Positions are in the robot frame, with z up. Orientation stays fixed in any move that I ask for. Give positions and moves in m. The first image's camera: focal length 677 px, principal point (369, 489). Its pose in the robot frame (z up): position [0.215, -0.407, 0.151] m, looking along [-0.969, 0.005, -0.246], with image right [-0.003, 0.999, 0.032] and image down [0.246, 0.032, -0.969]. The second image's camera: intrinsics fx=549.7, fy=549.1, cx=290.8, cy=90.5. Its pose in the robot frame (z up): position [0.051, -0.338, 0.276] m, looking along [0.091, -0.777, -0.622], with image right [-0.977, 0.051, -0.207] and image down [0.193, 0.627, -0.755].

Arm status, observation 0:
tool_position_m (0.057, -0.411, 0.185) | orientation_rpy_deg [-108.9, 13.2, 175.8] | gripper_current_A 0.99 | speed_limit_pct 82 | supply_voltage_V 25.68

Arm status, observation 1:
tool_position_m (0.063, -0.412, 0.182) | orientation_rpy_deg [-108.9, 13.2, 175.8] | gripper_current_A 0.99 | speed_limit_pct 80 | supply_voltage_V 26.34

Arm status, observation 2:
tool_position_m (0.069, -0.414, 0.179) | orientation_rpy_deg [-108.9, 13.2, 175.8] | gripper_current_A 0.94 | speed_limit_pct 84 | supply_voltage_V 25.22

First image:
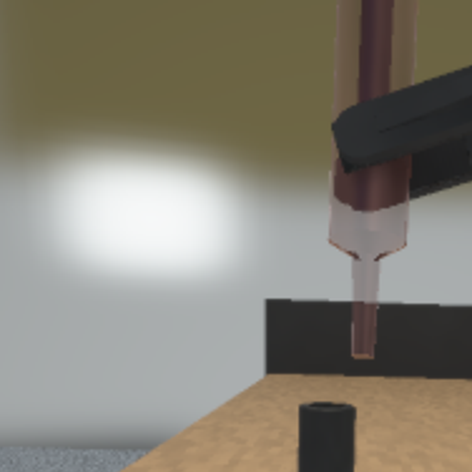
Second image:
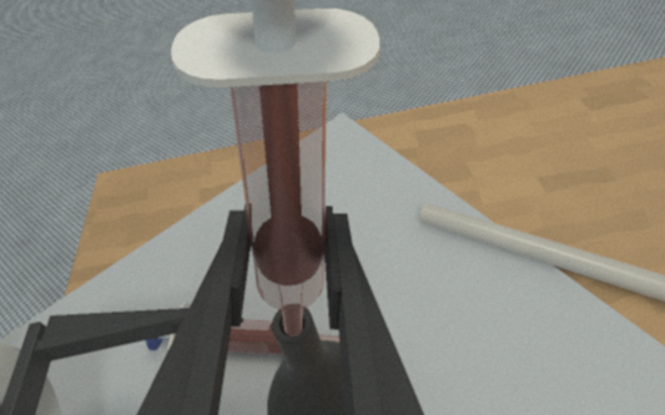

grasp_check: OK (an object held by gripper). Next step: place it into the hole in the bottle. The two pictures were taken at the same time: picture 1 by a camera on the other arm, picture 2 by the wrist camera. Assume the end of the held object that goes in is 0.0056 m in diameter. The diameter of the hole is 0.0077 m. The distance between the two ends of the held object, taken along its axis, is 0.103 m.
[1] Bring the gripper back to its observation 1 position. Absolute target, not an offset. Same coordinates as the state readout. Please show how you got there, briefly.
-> Now at (0.069, -0.414, 0.179)
Move by (-0.006, 0.002, 0.003)
x: 0.069 - 0.006 = 0.063
y: -0.414 + 0.002 = -0.412
z: 0.179 + 0.003 = 0.182
Final answer: (0.063, -0.412, 0.182)
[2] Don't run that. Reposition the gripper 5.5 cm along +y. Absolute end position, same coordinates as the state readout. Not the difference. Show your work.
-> Now at (0.069, -0.414, 0.179)
Move by (0.000, 0.055, 0.000)
x: 0.069 + 0.000 = 0.069
y: -0.414 + 0.055 = -0.359
z: 0.179 + 0.000 = 0.179
Final answer: (0.069, -0.359, 0.179)
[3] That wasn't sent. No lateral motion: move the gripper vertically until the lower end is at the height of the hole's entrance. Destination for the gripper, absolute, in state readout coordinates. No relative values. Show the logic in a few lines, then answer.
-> Now at (0.069, -0.414, 0.179)
Move by (0.000, 0.000, -0.010)
x: 0.069 + 0.000 = 0.069
y: -0.414 + 0.000 = -0.414
z: 0.179 - 0.010 = 0.169
Final answer: (0.069, -0.414, 0.169)
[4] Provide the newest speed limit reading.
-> 84%
